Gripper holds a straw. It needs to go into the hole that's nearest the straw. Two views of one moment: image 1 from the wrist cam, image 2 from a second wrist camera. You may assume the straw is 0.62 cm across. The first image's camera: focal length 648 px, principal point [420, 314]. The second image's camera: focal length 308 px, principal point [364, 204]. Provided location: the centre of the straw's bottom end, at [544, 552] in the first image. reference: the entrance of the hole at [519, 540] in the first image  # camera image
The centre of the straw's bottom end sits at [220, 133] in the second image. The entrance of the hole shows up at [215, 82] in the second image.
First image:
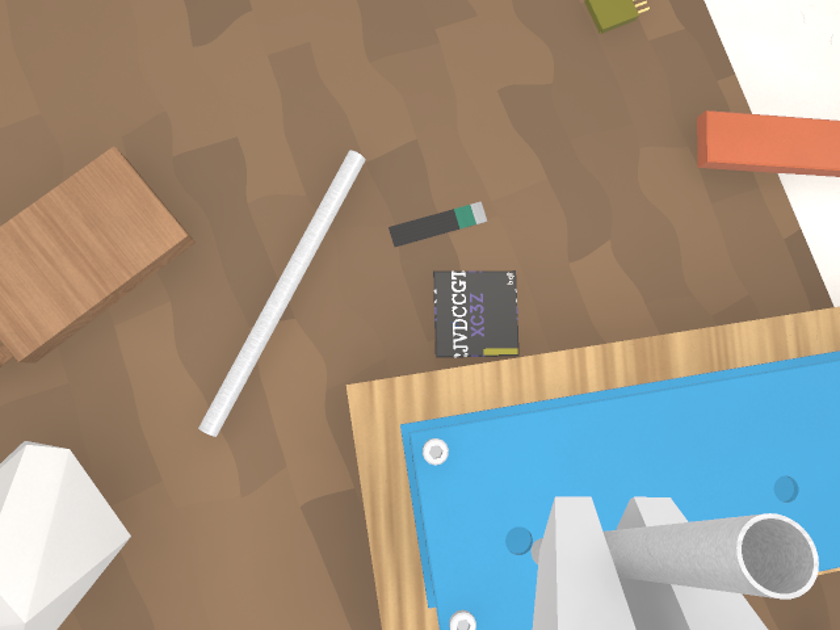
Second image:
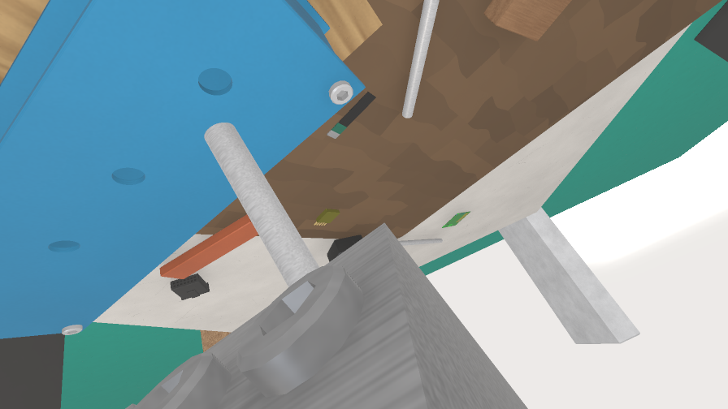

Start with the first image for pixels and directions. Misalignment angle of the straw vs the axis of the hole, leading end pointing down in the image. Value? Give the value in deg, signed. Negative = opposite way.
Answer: +14
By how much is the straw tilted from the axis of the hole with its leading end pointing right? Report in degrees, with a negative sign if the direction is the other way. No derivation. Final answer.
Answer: +6
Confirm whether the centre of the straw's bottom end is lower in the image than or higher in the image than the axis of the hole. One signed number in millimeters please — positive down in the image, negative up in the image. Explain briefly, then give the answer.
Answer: Leading end at [544, 552], hole at [519, 540]
Gap along the axis ≈ 13.6 mm
Pushed straight in, it lands at [528, 538]
Its miss has a component of 2.5 px up in the image
Scale that way ≈ 4.2 px/mm
Offset = 2.5 / 4.2 = 0.6 mm
Final answer: -0.6
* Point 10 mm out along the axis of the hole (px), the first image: [530, 551]
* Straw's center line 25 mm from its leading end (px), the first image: [567, 552]
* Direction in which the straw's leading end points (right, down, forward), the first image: [0.01, 0.34, 0.94]
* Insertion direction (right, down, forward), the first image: [-0.10, 0.10, 0.99]
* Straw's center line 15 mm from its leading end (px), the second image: [254, 192]
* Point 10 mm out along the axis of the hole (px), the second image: [223, 113]
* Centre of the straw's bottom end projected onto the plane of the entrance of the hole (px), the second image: [209, 90]
